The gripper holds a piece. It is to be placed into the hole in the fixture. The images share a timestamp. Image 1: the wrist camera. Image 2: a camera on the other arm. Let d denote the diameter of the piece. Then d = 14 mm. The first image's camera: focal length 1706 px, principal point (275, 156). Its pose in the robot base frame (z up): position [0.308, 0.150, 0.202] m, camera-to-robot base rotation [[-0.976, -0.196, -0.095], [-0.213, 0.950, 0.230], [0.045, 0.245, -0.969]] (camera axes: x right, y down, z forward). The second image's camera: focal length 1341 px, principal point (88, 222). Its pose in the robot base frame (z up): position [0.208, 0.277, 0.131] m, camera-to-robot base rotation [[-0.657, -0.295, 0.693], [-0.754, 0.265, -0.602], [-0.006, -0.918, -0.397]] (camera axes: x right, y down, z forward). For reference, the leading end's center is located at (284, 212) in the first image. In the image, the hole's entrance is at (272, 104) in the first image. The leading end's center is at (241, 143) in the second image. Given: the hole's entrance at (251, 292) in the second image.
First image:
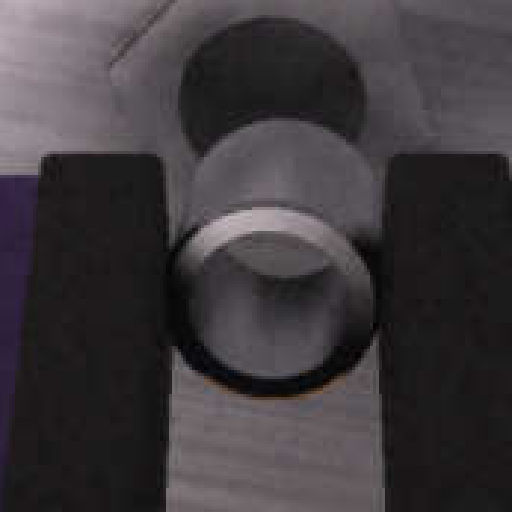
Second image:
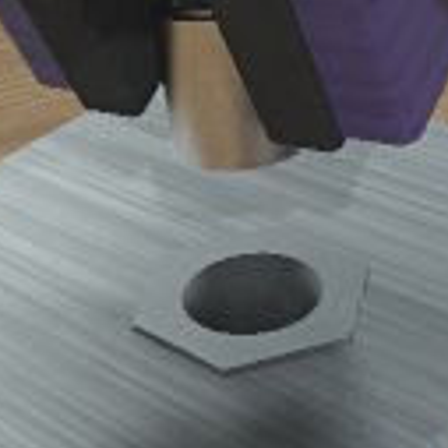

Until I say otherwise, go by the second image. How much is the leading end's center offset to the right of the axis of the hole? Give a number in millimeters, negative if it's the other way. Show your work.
Leading end at (241, 143), hole at (251, 292)
Gap along the axis ≈ 18.7 mm
Pushed straight in, it lands at (259, 294)
Its miss has a component of 7.0 px to the right
Scale that way ≈ 9.26 px/mm
Offset = 7.0 / 9.26 = 0.8 mm
Answer: 0.8

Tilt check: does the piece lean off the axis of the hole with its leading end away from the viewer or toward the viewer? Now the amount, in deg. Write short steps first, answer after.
Leading end at (241, 143)
10 mm back along its center line: (230, 50)
If it were straight, that would be at (230, 54)
The difference has a component of 5.0 px away from the viewer
At about 4.28 px/mm, that's 5.0 / 4.28 = 1.2 mm
Its back end leans asin(1.2 / 10) = 7° that way, so its leading end points toward the viewer
Answer: 7° toward

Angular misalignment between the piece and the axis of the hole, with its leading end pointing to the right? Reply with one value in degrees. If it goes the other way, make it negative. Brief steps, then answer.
Leading end at (241, 143)
10 mm back along its center line: (230, 50)
If it were straight, that would be at (230, 54)
The difference has a component of 0.0 px to the left
At about 10.28 px/mm, that's 0.0 / 10.28 = 0.0 mm
Its back end leans asin(0.0 / 10) = 0° that way
Answer: 0

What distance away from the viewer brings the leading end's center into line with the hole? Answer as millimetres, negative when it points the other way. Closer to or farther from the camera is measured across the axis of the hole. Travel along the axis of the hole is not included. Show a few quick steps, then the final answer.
The second image: leading end at (241, 143), hole at (251, 292)
The first image: leading end at (284, 212), hole at (272, 104)
Let g be the gap along the axis, d the offset away from the second image's camera, and s the offset to the right in the second image
s ≈ 0.8 mm
In the second image it looks 15.0 mm out along the axis: 0.82 g + 0.57 d = 15.0
In the first image it looks 7.7 mm out along the axis: 0.41 g - 0.76 d - 0.51 s = 7.7
Solving: g = 18.7 mm, d = -0.6 mm
Answer: 0.6

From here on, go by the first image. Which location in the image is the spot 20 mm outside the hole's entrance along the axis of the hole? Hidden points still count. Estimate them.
(271, 220)

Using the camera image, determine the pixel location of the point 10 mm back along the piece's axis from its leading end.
(275, 269)

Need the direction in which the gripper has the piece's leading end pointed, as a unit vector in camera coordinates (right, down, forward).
[0.07, -0.34, 0.94]

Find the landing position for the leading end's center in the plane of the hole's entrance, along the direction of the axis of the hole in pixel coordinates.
(283, 105)

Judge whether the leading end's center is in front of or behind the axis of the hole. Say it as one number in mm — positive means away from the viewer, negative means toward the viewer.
0.0
